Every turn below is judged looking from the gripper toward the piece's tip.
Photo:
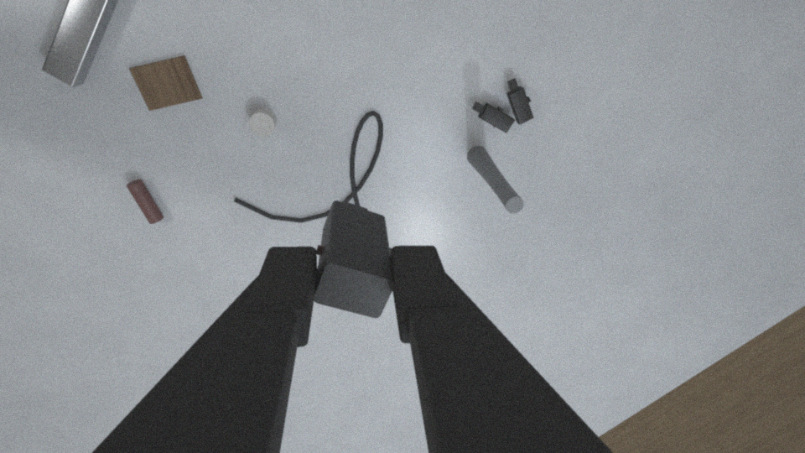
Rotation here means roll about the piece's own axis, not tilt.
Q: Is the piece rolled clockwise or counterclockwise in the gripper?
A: clockwise
